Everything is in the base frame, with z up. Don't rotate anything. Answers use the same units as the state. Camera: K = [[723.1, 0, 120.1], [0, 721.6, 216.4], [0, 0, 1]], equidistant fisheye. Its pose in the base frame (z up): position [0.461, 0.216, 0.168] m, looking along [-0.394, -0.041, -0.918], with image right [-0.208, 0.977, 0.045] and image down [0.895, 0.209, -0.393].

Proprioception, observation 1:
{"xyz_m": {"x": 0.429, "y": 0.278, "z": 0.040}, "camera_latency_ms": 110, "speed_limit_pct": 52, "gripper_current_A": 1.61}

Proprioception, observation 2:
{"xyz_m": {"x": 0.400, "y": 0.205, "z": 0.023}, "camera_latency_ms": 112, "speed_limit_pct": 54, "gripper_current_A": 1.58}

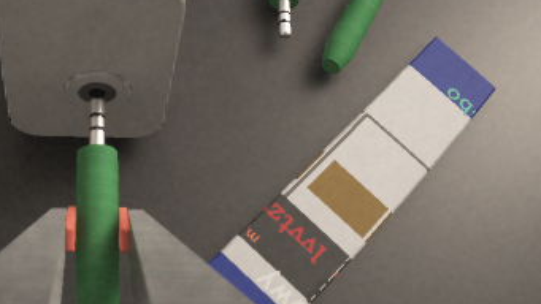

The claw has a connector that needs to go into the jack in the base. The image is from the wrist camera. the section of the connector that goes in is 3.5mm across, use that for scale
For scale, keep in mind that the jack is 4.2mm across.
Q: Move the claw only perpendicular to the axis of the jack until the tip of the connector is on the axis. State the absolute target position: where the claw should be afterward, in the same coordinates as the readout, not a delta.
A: {"x": 0.400, "y": 0.205, "z": 0.022}
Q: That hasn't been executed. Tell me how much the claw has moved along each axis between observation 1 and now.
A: {"x": -0.029, "y": -0.073, "z": -0.017}
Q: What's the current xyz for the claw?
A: {"x": 0.400, "y": 0.205, "z": 0.023}
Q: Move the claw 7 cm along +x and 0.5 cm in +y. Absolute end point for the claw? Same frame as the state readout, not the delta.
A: {"x": 0.470, "y": 0.210, "z": 0.023}
